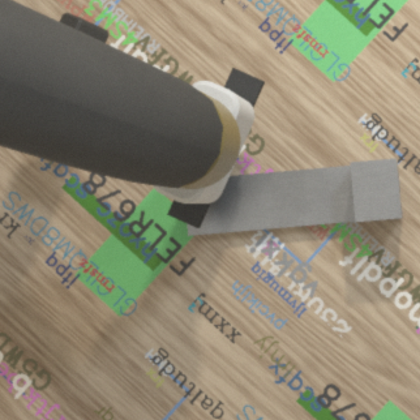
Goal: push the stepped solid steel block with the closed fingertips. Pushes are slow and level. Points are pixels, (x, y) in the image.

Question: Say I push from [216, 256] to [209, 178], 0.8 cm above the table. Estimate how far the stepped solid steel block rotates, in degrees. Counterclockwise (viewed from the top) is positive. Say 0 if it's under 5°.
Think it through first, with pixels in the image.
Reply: In the image, it goes mostly up.
The center of mass is at [328, 195].
The push's line passes left of the center of mass.
Pushing up, left of the center of mass, turns it clockwise.
Answer: -23
